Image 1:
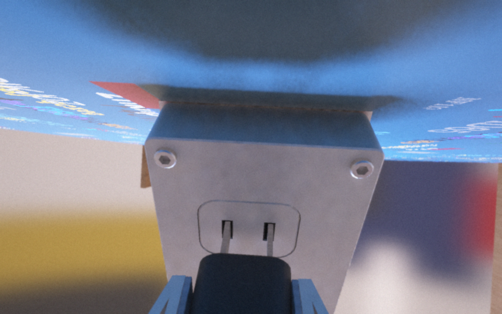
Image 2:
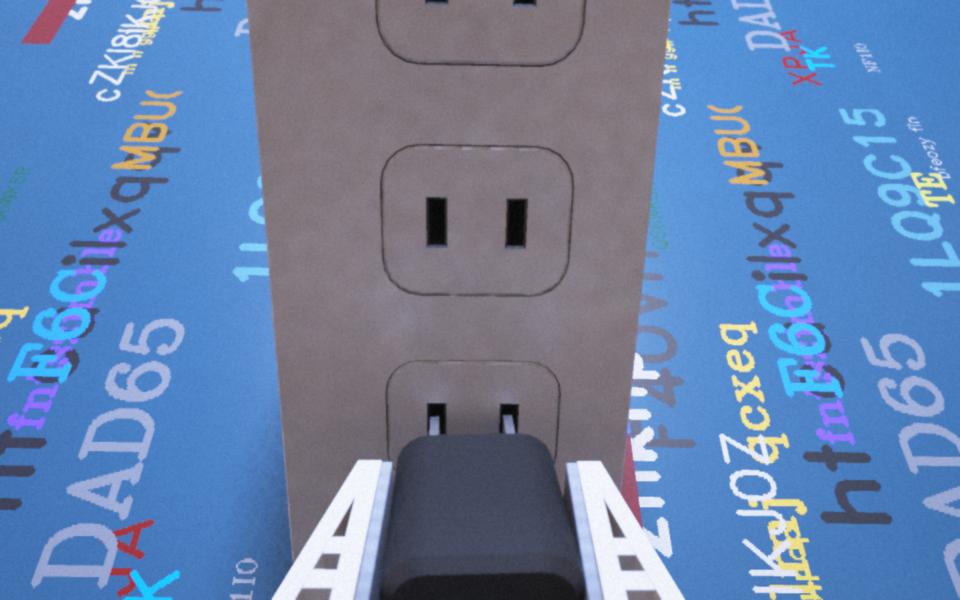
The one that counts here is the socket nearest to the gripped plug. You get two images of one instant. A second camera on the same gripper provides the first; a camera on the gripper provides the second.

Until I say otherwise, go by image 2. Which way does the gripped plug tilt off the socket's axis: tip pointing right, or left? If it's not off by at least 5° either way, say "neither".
neither
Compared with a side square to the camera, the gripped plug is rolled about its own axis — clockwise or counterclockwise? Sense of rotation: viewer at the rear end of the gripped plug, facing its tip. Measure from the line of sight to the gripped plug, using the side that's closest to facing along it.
Clockwise
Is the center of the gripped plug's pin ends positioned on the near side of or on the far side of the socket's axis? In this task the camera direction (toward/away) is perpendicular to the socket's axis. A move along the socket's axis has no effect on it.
Far side
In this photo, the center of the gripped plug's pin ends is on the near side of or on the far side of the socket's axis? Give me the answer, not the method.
Far side
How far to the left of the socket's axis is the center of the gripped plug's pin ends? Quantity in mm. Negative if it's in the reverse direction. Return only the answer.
0.3
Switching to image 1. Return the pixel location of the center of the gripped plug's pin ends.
[249, 229]
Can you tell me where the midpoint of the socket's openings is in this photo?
[248, 230]
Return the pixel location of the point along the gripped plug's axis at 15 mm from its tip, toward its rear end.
[245, 271]
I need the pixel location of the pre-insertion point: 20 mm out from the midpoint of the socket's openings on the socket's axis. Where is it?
[244, 289]
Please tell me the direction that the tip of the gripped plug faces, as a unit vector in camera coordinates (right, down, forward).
[0.07, -0.59, 0.80]
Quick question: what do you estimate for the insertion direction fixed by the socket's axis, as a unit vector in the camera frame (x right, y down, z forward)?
[0.04, -0.59, 0.81]
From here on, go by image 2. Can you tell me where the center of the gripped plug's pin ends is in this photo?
[471, 431]
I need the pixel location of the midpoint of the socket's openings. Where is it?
[472, 424]
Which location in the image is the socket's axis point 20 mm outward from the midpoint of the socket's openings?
[474, 490]
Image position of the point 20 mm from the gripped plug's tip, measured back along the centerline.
[475, 498]
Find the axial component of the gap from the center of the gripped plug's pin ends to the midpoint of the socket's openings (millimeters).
0.3
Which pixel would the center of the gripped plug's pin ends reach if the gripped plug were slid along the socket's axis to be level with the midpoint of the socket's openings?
[471, 430]
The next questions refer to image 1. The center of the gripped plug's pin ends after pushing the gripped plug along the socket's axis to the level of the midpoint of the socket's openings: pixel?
[249, 228]
